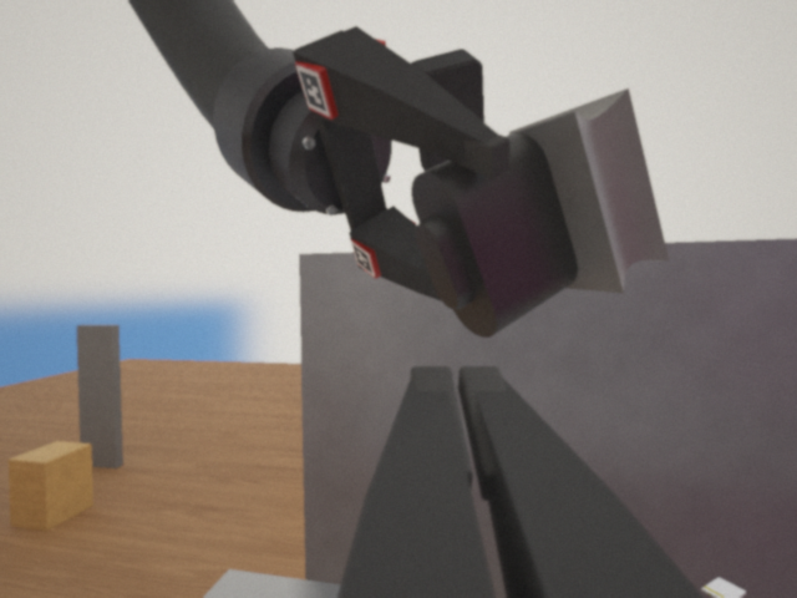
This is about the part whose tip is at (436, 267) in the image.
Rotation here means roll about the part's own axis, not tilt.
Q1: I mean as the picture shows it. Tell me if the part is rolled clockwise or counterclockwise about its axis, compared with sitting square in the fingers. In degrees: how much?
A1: counterclockwise, 30.6°
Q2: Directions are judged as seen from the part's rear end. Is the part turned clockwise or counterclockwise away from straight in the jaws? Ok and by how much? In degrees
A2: clockwise, 30.6°
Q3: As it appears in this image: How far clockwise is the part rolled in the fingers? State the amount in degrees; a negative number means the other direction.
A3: -30.6
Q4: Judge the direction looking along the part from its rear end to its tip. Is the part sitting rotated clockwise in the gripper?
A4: yes
